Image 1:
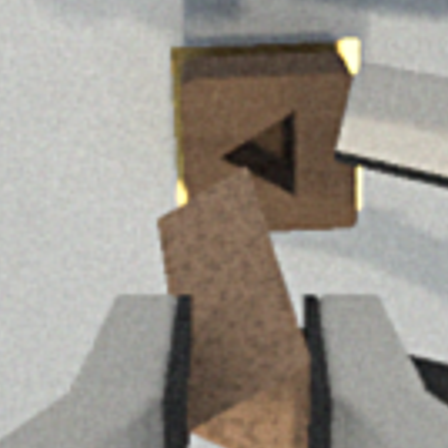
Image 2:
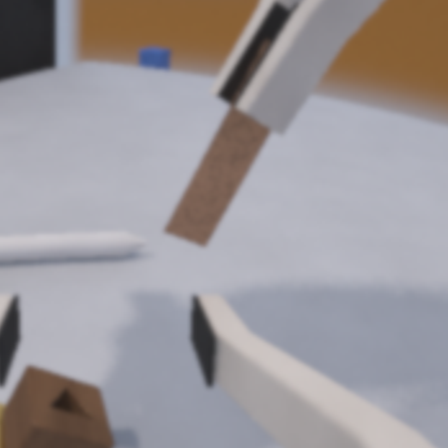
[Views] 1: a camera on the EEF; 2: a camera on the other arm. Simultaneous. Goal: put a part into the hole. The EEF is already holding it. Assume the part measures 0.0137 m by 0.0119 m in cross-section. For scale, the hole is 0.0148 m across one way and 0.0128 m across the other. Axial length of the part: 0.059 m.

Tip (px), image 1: (216, 217)
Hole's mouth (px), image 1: (270, 155)
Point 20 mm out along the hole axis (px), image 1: (275, 185)
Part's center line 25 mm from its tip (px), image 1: (235, 291)
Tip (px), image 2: (181, 233)
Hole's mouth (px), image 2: (69, 404)
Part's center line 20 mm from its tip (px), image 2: (214, 173)
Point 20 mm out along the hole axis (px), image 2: (100, 354)
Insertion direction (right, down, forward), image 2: [-0.47, 0.78, 0.42]
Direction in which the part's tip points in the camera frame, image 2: [-0.40, 0.76, 0.51]
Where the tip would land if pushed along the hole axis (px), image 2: (84, 391)
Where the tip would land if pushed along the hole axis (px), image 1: (215, 119)
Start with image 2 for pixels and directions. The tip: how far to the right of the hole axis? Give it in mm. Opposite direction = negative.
1.9
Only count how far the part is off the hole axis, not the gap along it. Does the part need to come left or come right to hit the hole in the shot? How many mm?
Left, 1.9 mm
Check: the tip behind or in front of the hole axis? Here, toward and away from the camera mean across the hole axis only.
Behind
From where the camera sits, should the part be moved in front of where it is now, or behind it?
in front
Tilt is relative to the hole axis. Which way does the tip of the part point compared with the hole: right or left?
Right
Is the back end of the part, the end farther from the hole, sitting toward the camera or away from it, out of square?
Toward the camera
